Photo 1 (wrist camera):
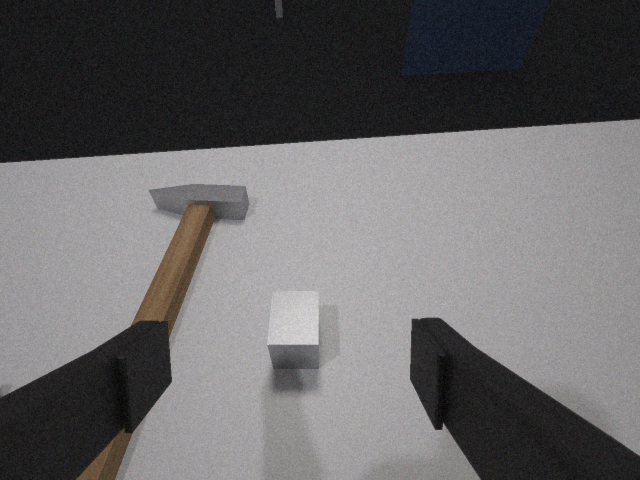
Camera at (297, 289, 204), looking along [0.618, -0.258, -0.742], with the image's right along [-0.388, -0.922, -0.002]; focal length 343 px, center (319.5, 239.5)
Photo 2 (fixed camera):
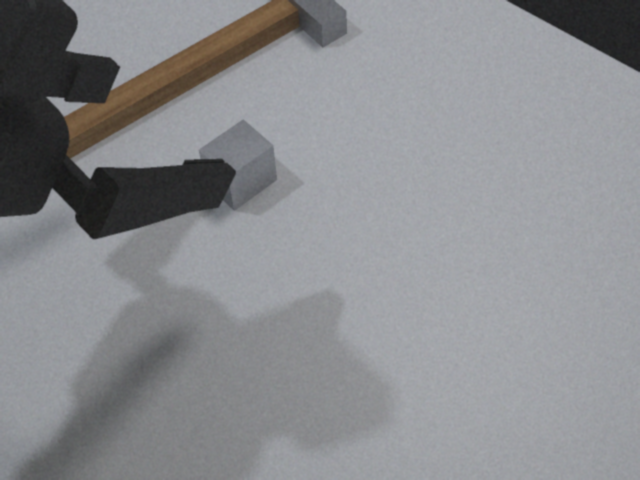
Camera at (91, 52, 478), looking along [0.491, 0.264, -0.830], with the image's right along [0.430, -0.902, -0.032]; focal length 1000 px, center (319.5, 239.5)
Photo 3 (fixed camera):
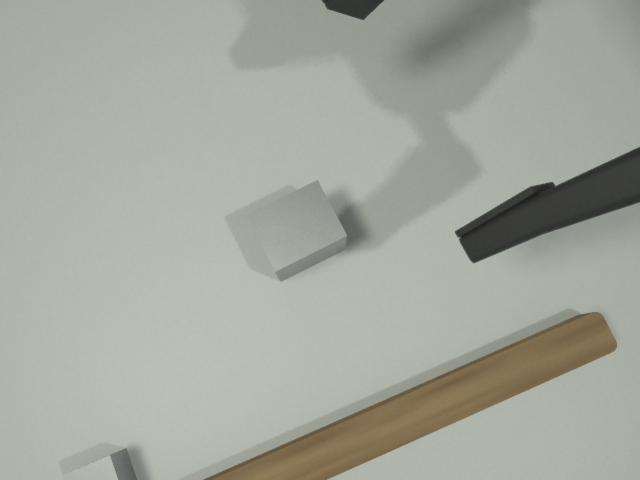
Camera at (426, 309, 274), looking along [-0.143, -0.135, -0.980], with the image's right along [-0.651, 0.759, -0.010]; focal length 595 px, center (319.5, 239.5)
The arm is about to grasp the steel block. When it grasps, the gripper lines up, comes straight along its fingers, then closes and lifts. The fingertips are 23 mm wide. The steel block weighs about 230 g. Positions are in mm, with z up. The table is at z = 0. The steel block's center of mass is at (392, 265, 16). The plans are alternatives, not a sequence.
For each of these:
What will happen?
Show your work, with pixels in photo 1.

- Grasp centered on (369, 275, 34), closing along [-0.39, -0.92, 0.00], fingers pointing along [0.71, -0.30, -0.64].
Open fingertips: (206, 358) and (371, 358)
Their height above the table: 34 mm
Way in: clear.
Between the pads: nothing. They close 7 mm short of it.
Answer: The fingers miss it, and close on air.

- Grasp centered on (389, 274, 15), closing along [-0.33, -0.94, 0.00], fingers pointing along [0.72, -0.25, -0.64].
Open fingertips: (209, 346) and (353, 338)
Their height above the table: 15 mm
Way in: clear.
The fingers overlap it by 20 mm from their tips.
Width at the pads: 27 mm
Once gripped, the pads press on it head-on.
Weight: about 230 g
Center of mass: (295, 330)
The pads can hold that.
Answer: It's held firmly, and lifts cleanly.

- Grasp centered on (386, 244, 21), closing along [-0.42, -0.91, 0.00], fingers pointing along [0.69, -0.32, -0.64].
Open fingertips: (260, 320) and (403, 325)
Their height above the table: 21 mm
Way in: clear.
The fingers overlap it by 23 mm from their tips.
Width at the pads: 27 mm
Once gripped, the pads press on it head-on.
Weight: about 230 g
Center of mass: (295, 330)
The pads can hold that.
Answer: It's held firmly, and lifts cleanly.

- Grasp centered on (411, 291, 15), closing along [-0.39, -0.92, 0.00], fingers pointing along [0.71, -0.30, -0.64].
Open fingertips: (175, 320) and (312, 319)
Their height above the table: 15 mm
Way in: a finger hits the steel block at (312, 344).
Answer: A finger hits the steel block on the way in.

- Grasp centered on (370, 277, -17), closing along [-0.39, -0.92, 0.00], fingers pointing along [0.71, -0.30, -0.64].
Open fingertips: (224, 392) and (360, 391)
Their height above the table: -17 mm
Way in: a finger hits the table at (387, 457).
Answer: A finger hits the table on the way in.
